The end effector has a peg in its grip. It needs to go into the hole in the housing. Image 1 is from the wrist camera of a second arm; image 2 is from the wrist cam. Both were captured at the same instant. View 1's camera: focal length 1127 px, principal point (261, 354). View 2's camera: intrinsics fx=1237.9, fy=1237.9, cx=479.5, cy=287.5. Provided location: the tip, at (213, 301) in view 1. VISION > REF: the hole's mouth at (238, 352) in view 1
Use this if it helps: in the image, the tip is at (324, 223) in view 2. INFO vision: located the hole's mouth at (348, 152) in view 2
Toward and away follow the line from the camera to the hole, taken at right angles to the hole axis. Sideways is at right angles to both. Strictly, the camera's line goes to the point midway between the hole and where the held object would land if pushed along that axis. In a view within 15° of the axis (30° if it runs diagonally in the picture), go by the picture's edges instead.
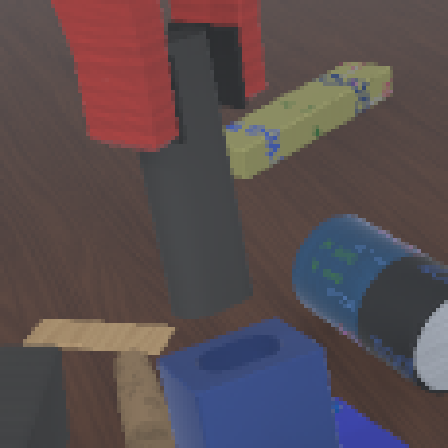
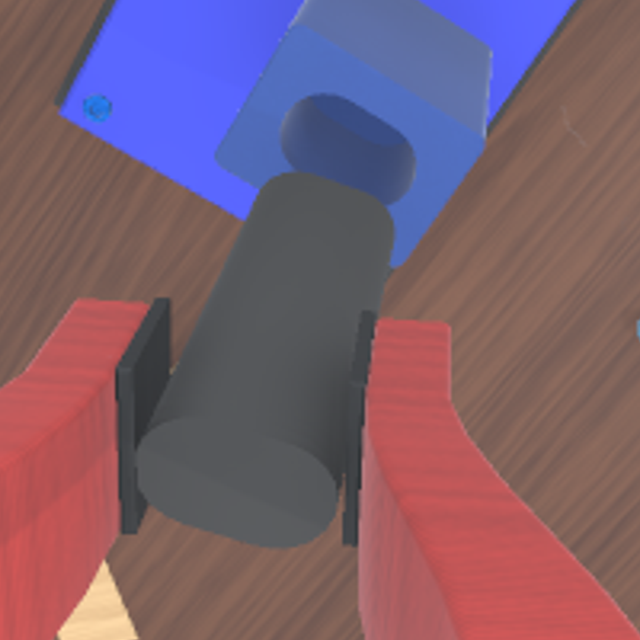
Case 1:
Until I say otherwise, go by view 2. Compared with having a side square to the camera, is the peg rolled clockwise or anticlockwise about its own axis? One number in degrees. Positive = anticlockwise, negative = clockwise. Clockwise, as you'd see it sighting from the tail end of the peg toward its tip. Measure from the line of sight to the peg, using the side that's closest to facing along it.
0

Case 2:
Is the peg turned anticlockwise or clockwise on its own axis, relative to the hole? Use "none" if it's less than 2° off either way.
anticlockwise

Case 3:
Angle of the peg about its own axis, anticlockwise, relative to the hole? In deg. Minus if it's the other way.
+13

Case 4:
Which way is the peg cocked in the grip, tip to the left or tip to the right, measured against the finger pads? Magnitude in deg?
right, 3°

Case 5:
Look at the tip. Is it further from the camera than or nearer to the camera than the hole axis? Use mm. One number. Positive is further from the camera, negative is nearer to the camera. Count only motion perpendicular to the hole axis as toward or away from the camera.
+6.1

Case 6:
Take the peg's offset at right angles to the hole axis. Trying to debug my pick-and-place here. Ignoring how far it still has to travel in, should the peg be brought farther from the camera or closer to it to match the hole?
Closer

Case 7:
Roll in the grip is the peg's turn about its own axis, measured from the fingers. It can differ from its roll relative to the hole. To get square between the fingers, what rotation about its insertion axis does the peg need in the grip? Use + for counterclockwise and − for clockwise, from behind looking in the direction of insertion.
15°

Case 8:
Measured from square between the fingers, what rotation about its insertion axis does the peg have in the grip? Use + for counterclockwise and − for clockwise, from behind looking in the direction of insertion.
-15°

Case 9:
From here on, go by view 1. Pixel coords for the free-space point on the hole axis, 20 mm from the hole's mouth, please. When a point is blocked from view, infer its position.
(222, 267)

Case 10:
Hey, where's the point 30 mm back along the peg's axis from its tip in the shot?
(186, 168)

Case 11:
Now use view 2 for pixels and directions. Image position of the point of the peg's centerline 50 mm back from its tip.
(250, 443)

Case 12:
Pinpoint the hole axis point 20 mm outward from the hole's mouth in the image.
(327, 213)

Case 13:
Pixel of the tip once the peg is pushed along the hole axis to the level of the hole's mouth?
(335, 190)

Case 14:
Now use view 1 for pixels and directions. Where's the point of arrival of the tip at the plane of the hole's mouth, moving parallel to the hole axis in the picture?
(221, 346)

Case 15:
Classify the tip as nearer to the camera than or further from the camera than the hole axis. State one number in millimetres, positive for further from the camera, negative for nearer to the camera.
+5.1

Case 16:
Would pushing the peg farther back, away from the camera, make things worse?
Yes
